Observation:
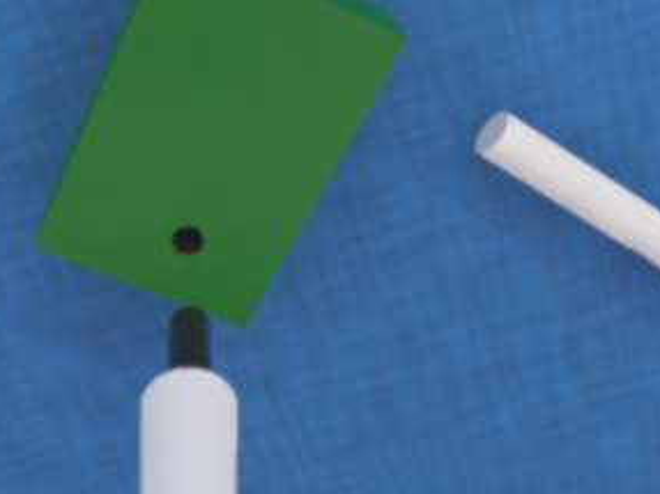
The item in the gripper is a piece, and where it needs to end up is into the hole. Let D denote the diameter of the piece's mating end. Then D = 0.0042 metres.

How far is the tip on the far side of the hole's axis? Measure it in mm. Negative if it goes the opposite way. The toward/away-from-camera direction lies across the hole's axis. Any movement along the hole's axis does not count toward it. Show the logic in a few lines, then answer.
Tip at (189, 322), hole at (187, 240)
Gap along the axis ≈ 47.4 mm
Pushed straight in, it lands at (187, 150)
Its miss has a component of 90.5 px to the near side
Scale that way ≈ 6.21 px/mm
Offset = 90.5 / 6.21 = 14.6 mm
Answer: -14.6
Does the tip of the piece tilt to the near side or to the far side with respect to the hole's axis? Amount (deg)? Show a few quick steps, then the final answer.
Tip at (189, 322)
20 mm back along its center line: (188, 445)
If it were straight, that would be at (190, 443)
The difference has a component of 2.2 px to the far side
At about 9.2 px/mm, that's 2.2 / 9.2 = 0.2 mm
Its tail end leans asin(0.2 / 20) = 1° that way, so its tip points to the near side
Answer: Near side, 1°
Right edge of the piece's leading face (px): (210, 322)
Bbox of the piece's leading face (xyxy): [169, 305, 210, 339]
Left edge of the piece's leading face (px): (169, 322)
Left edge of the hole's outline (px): (172, 240)
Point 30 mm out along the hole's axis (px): (188, 349)
